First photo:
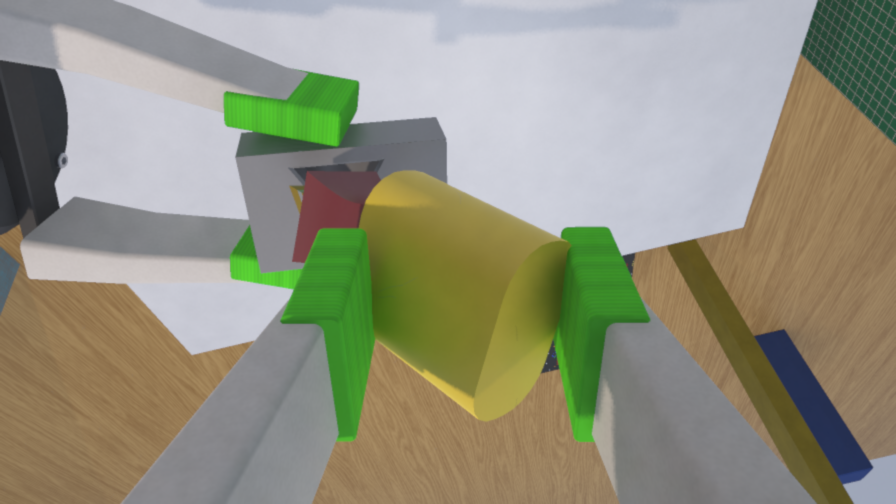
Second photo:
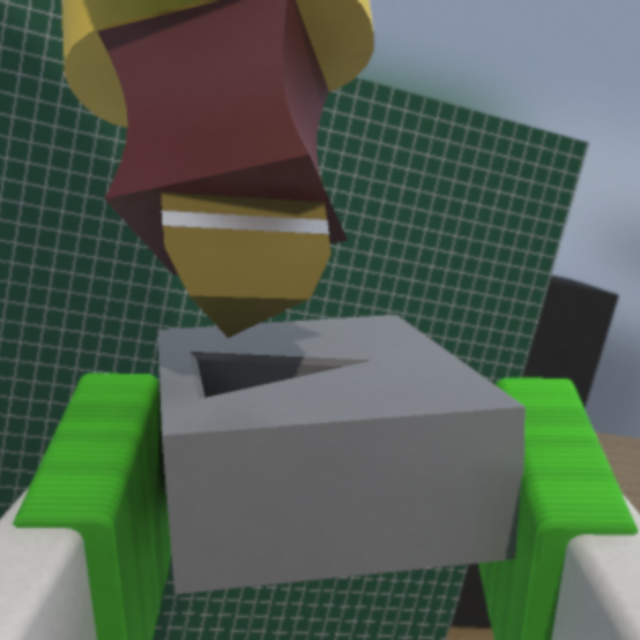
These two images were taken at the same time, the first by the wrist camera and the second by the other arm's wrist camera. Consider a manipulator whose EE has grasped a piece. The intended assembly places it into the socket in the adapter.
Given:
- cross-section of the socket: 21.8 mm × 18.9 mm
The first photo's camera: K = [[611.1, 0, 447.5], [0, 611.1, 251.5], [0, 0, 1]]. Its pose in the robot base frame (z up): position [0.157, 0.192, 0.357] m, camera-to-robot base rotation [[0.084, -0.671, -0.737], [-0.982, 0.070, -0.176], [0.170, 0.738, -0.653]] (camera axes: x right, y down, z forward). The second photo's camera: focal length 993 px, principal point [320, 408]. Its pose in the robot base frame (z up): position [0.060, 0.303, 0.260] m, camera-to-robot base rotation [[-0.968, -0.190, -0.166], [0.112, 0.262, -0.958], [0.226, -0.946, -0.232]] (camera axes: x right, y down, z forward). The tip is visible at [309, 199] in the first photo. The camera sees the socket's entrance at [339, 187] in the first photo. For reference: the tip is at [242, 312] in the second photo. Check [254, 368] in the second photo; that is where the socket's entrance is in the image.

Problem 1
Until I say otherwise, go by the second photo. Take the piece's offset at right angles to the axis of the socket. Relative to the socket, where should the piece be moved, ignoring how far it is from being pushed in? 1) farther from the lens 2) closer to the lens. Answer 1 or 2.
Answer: 1
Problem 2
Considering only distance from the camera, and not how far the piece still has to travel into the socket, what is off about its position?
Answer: It is too close to the camera
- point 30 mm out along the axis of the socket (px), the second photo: [240, 99]
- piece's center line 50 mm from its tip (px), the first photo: [451, 287]
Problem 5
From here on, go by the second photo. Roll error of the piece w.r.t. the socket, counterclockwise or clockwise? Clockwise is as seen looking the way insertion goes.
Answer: clockwise
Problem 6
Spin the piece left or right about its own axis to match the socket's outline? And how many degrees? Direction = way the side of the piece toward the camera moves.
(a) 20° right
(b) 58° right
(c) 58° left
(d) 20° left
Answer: a
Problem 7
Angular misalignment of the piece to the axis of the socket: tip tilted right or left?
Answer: right
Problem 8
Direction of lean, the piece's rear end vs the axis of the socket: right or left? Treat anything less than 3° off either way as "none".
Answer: none
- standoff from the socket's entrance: 8.1 mm
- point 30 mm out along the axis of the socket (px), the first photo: [345, 249]
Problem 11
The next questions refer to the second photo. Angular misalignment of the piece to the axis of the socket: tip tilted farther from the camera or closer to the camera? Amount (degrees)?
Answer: closer, 33°
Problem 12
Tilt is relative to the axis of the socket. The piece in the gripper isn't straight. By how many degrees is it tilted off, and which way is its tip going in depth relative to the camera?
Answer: 33°, tip toward the camera
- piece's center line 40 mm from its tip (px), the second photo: [215, 3]
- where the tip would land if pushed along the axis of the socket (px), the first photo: [309, 184]
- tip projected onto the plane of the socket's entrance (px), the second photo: [246, 385]
